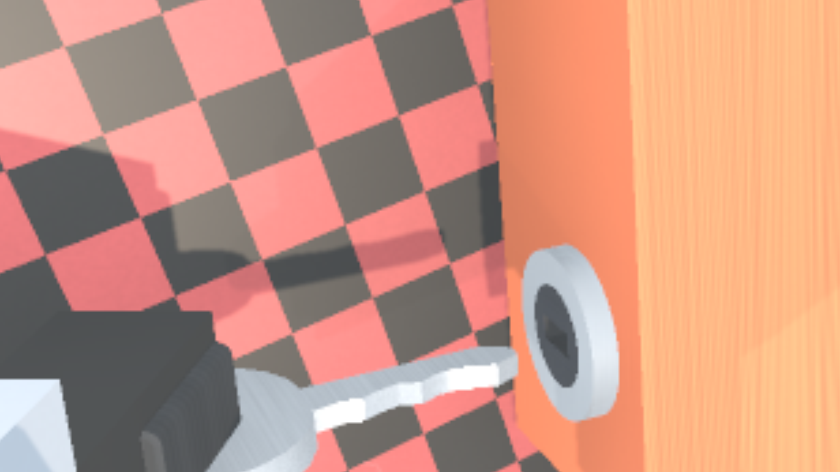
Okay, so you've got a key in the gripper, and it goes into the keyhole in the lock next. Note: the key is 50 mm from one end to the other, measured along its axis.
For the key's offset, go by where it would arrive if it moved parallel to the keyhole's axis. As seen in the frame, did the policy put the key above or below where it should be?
Below
